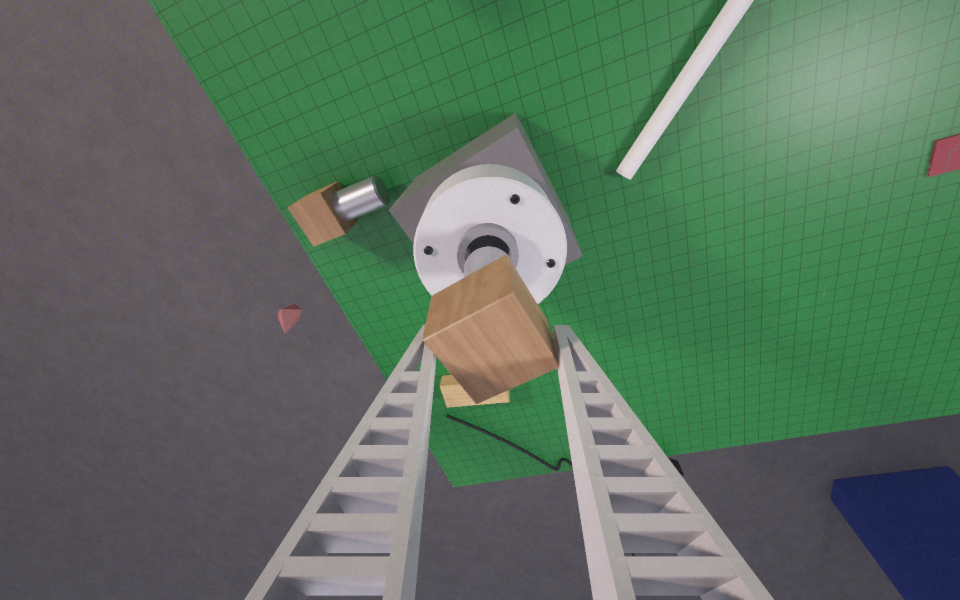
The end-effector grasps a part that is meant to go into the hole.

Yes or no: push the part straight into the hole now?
Yes. It's lined up and straight, so guide it straight in.

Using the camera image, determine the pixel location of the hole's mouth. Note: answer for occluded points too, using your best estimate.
(487, 257)

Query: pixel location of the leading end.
(488, 268)

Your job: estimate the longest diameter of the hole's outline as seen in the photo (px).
46 px

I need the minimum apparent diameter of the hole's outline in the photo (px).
43 px

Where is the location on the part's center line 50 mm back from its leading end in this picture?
(491, 329)

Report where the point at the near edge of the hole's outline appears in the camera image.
(486, 235)

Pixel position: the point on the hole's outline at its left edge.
(464, 258)

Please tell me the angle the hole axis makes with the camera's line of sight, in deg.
23 degrees

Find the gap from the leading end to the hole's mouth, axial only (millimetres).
12.3 mm

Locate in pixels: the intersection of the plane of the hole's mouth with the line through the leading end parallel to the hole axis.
(487, 257)
